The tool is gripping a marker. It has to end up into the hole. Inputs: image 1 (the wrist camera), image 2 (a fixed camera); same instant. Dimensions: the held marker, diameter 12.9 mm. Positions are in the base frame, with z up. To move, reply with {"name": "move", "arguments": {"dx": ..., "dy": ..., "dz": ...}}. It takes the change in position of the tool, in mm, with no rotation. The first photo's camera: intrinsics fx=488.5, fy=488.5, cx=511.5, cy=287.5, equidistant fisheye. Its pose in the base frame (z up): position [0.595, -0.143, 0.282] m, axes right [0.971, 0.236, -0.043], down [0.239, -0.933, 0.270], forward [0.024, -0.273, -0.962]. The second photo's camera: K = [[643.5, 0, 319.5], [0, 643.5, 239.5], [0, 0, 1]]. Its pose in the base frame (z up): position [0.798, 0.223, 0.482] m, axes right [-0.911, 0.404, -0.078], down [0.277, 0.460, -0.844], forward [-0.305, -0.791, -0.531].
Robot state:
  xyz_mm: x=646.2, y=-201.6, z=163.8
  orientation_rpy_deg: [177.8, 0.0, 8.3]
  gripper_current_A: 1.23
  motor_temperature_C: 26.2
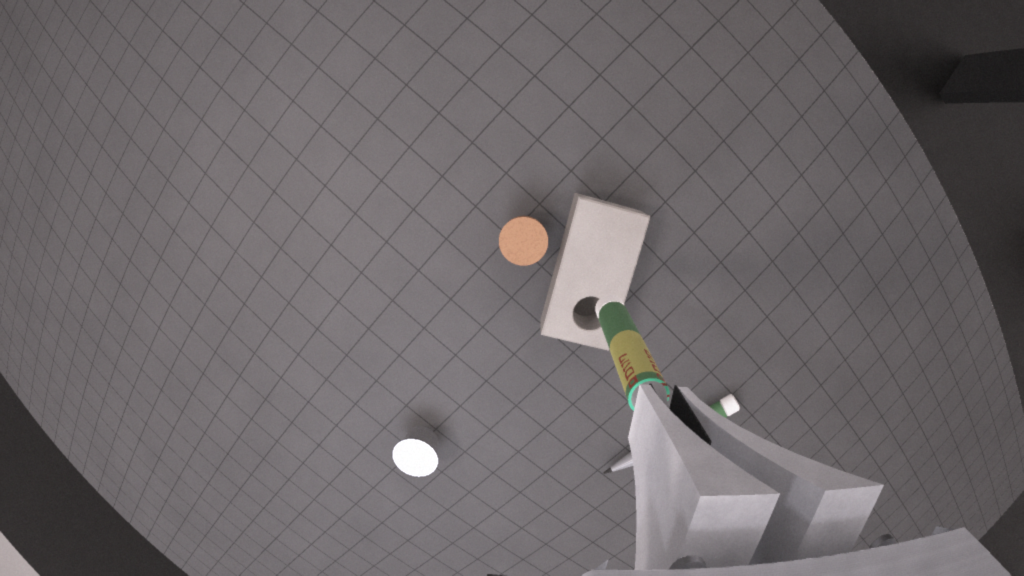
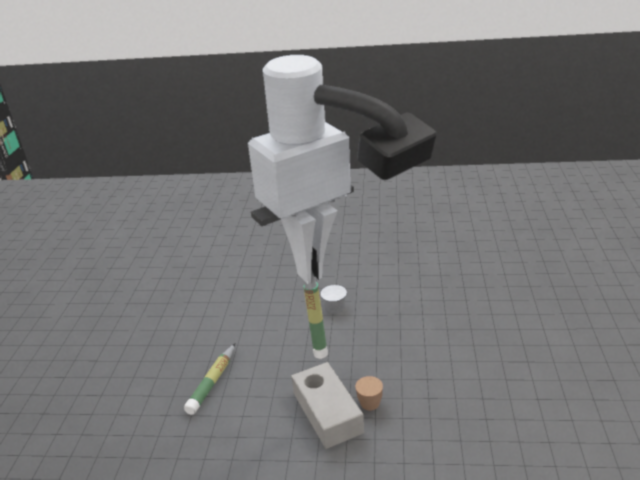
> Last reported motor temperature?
26.2 C
